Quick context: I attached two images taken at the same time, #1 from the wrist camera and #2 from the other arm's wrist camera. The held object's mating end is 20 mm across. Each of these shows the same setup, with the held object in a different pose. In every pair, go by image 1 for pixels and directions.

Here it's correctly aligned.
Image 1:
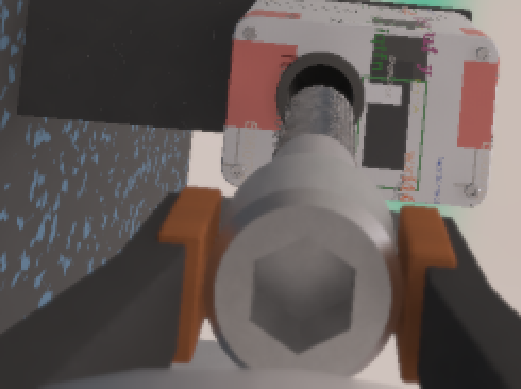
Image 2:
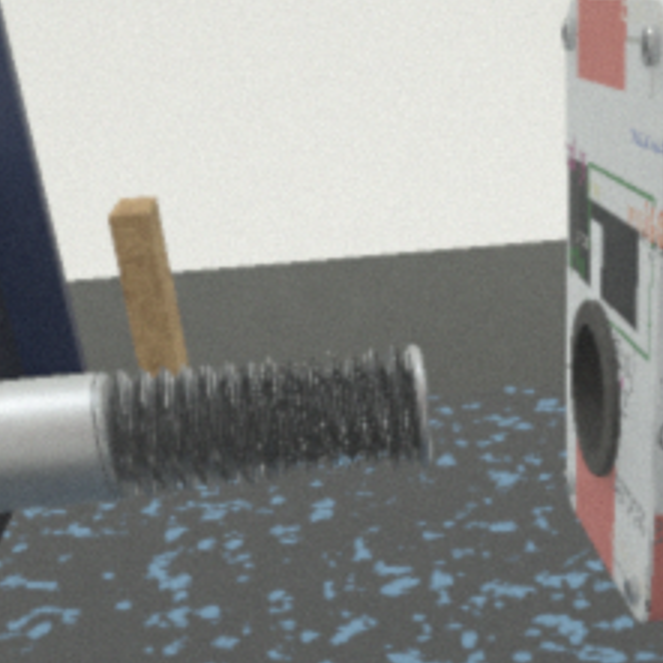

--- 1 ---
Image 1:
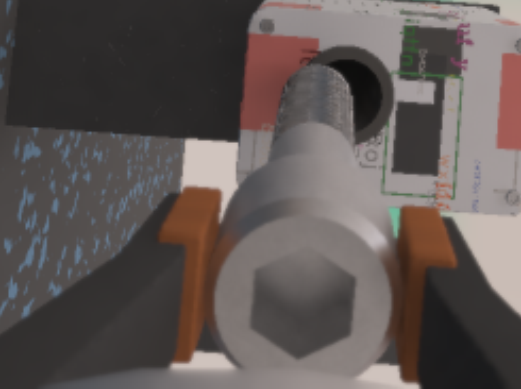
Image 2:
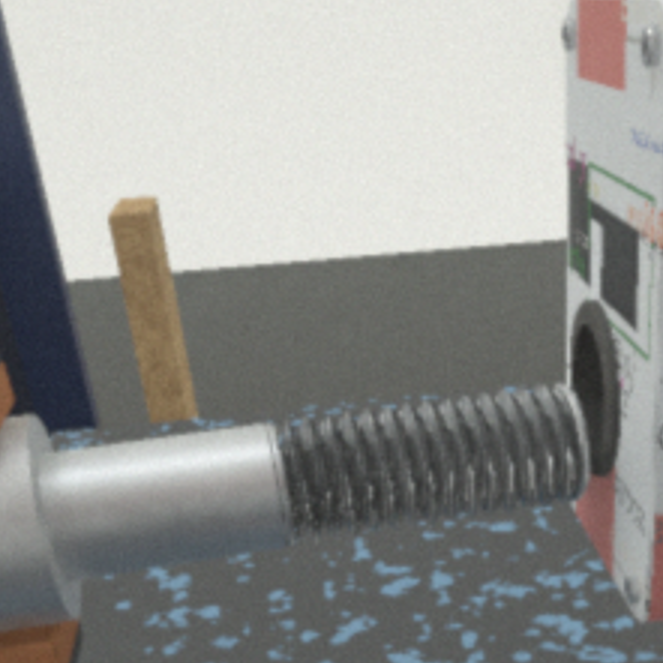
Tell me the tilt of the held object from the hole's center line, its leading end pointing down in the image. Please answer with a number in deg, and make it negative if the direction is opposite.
-6
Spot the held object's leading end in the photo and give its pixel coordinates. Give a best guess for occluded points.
(316, 98)

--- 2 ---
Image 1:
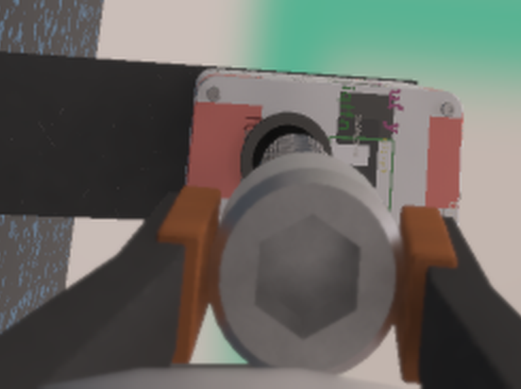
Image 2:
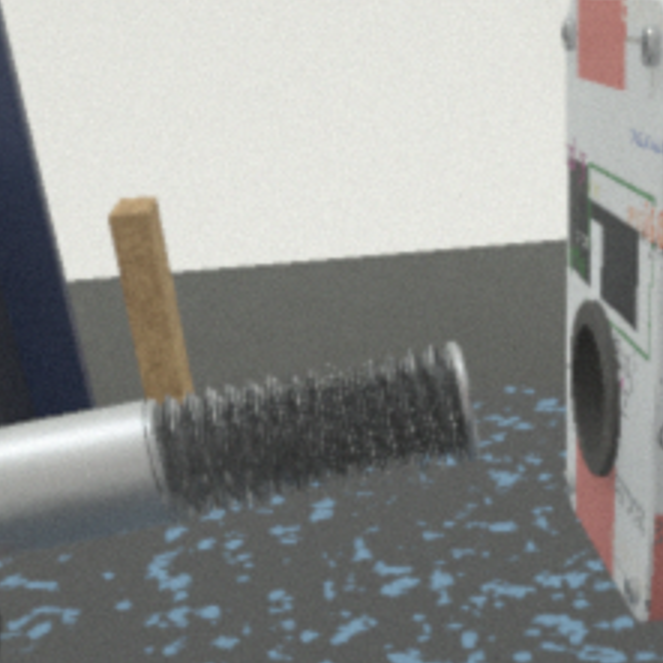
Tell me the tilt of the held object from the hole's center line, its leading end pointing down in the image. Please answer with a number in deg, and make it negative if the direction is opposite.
0
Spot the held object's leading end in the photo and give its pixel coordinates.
(294, 170)
